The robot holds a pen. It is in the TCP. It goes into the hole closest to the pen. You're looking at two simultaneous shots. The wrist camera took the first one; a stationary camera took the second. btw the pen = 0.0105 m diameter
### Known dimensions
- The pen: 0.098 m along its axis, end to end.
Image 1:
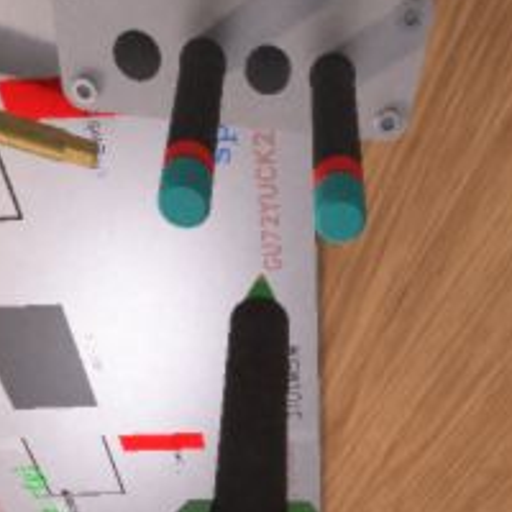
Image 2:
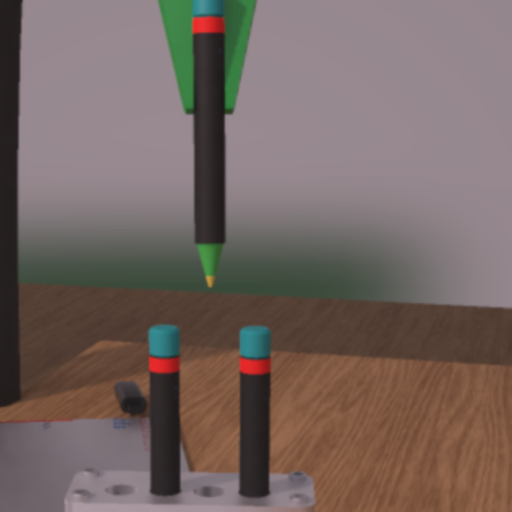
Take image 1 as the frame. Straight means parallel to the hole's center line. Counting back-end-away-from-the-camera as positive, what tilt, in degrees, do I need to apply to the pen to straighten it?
6 degrees
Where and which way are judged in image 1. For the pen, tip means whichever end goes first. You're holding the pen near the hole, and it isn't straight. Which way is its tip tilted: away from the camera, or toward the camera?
away
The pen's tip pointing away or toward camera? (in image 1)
away
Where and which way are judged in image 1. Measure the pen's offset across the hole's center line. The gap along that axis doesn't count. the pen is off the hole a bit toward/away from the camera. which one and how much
away, 3.1 mm
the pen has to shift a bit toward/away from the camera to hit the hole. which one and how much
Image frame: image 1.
toward, 3.1 mm
